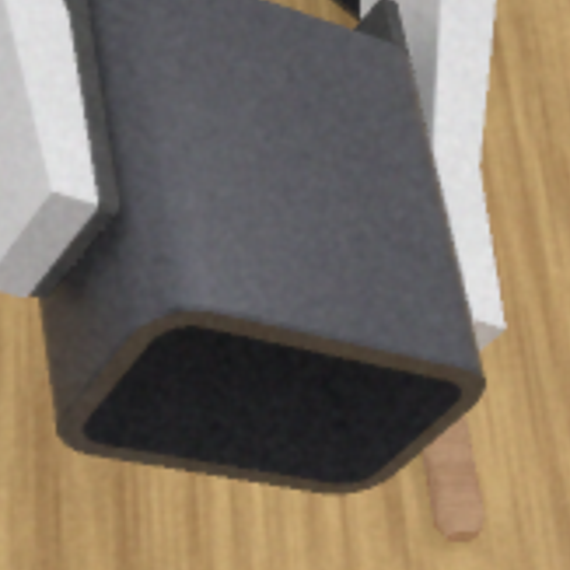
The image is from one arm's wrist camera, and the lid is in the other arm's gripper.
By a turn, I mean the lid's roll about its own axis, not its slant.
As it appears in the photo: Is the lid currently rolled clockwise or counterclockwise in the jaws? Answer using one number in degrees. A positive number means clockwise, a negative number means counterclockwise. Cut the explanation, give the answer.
-3
